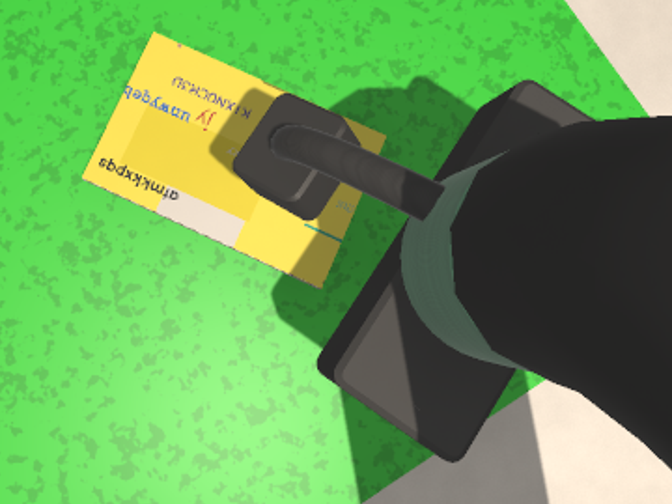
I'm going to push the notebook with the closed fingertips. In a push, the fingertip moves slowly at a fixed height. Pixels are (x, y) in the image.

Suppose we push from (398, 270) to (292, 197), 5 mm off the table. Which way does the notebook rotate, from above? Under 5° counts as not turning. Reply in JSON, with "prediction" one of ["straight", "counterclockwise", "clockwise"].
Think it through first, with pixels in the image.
In the image, it goes mostly left.
The center of mass is at (234, 158).
The push's line passes through the center of mass.
Pushing left, through the center of mass, slides it with almost no turn.
Answer: {"prediction": "straight"}
